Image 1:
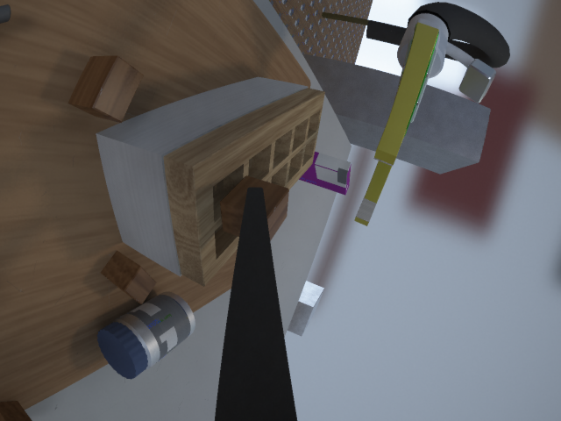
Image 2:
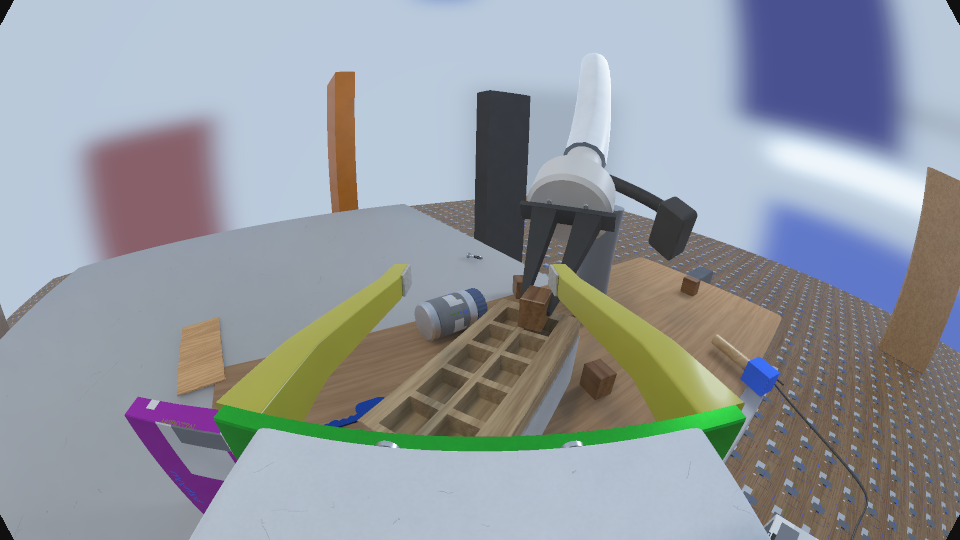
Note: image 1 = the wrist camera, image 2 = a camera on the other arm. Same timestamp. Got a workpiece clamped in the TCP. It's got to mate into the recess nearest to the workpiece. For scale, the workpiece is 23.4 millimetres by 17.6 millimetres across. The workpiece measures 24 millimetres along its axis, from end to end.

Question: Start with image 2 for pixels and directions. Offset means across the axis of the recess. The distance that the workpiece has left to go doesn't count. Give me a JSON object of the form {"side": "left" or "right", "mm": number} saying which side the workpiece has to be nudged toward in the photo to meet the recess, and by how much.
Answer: {"side": "right", "mm": 6.2}
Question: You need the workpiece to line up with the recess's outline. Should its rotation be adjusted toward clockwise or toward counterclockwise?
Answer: It should be adjusted toward clockwise.
